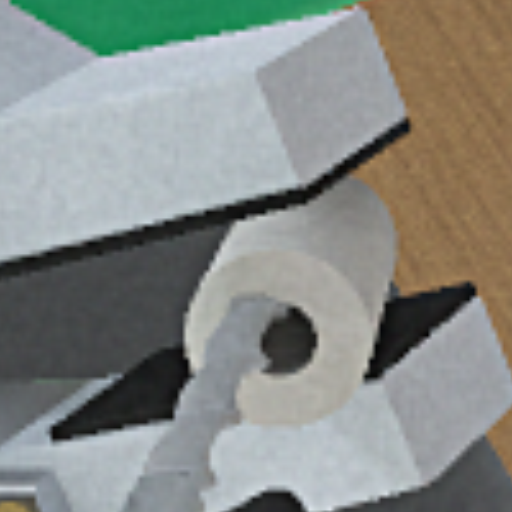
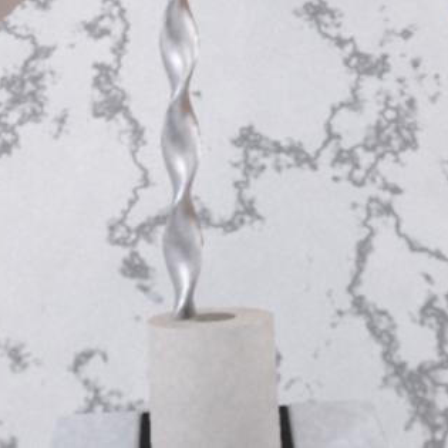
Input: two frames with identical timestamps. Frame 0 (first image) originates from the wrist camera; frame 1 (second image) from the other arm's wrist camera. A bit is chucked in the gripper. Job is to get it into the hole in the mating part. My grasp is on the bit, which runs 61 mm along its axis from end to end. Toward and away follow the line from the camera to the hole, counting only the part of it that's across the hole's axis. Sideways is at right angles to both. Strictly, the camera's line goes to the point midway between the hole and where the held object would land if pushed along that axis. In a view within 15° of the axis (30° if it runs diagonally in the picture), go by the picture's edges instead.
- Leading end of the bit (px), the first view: (259, 307)
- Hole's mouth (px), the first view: (278, 339)
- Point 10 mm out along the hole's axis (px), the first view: (260, 386)
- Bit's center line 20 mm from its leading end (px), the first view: (209, 413)
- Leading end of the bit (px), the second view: (184, 316)
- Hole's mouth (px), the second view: (210, 317)
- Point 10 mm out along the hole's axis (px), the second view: (205, 211)
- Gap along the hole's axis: 0.2 mm
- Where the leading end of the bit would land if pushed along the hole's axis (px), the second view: (184, 319)
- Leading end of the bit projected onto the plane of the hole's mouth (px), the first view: (259, 306)

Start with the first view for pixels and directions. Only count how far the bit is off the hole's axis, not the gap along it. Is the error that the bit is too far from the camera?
No

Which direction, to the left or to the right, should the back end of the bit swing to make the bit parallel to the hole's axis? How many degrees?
1 degree right

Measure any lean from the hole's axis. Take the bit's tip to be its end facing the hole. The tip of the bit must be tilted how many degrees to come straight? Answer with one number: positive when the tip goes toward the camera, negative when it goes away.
-2°

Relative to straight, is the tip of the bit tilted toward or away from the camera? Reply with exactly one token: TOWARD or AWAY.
TOWARD
